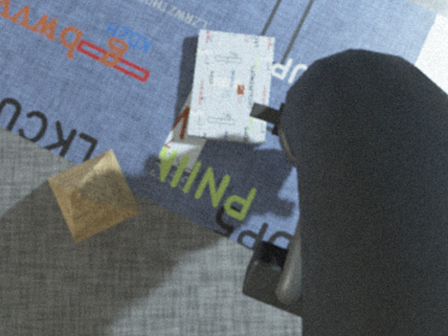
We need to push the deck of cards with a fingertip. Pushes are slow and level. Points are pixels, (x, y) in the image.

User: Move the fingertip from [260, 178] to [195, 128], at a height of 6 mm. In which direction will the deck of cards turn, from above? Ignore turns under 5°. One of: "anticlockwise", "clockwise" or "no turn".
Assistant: clockwise
